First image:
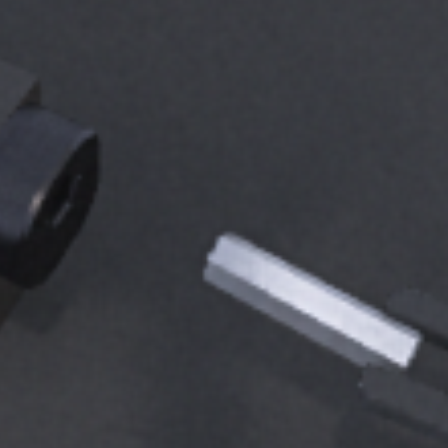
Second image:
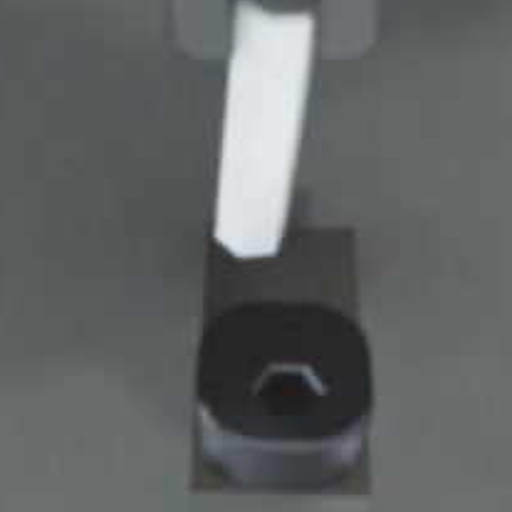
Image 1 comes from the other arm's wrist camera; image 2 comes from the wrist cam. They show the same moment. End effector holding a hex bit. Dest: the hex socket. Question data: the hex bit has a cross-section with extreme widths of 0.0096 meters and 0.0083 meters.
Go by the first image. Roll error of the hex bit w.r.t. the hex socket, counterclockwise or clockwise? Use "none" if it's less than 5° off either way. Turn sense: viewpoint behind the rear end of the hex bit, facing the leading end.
counterclockwise

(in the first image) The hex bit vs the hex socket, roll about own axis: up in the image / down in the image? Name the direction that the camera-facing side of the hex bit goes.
down

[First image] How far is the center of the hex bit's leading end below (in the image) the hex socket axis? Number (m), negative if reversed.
-0.0026

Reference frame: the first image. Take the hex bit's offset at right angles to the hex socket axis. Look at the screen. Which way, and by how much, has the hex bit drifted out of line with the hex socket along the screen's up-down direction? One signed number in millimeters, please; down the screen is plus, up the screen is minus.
-2.6 mm

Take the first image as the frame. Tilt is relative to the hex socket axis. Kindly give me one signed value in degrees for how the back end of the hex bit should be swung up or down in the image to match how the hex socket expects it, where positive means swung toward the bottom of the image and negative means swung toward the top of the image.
-4°

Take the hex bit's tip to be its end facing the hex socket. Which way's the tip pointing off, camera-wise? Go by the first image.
Away from the camera.

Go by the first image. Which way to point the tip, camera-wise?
Toward the camera.

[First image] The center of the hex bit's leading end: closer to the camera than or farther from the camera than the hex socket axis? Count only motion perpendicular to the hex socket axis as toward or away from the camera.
farther
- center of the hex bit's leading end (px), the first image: (214, 254)
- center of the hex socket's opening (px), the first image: (62, 200)
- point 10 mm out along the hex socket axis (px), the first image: (112, 223)
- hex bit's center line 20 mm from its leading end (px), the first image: (317, 310)
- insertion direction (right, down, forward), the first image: [-0.87, -0.37, 0.32]
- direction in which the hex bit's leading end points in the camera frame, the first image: [-0.84, -0.42, 0.35]
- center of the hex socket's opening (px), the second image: (288, 391)
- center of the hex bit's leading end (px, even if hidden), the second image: (250, 236)
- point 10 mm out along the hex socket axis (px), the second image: (291, 351)
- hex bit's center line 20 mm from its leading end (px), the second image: (264, 120)
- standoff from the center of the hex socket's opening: 0.0268 m
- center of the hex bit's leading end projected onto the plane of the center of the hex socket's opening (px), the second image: (246, 355)
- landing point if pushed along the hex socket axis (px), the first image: (81, 193)

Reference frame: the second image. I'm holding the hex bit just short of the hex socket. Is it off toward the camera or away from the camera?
It's off away from the camera.

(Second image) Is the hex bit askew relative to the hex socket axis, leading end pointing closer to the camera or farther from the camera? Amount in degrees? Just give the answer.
0°
